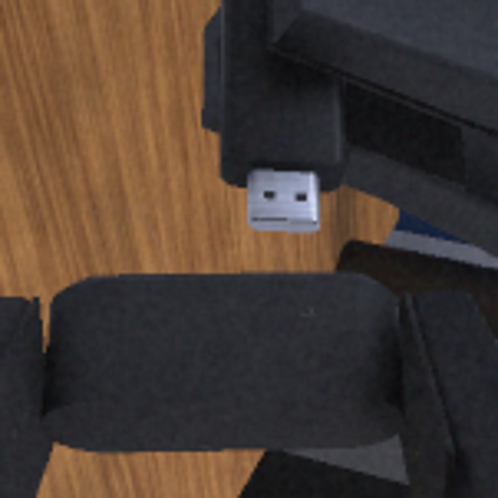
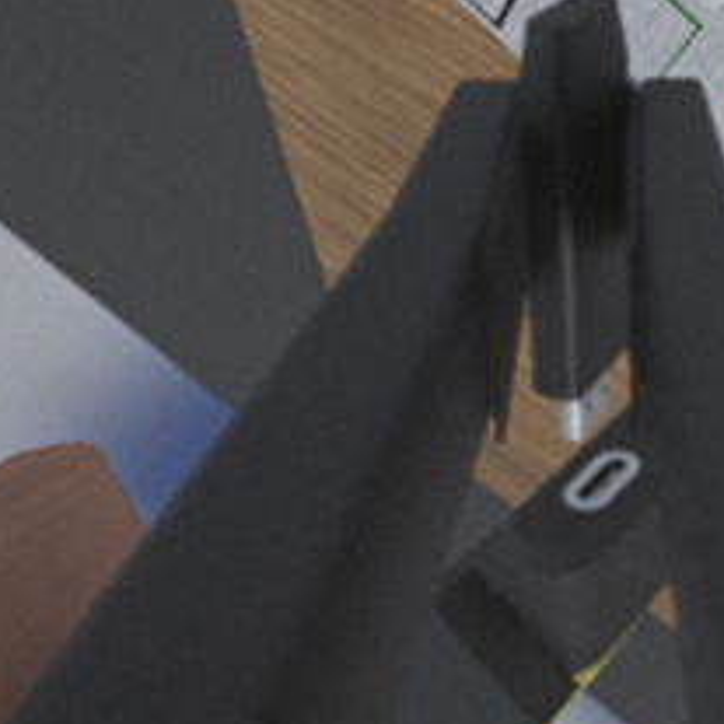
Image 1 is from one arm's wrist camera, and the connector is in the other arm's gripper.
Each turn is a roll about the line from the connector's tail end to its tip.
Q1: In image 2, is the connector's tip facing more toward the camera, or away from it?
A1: Away

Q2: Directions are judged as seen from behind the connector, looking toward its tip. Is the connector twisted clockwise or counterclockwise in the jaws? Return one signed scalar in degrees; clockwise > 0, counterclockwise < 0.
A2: +24.0

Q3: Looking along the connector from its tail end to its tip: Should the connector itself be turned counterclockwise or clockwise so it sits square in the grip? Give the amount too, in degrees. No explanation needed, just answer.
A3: Counterclockwise, 24.0 degrees

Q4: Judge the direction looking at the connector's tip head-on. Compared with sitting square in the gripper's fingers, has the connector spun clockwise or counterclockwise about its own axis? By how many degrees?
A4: Counterclockwise, 24.0 degrees
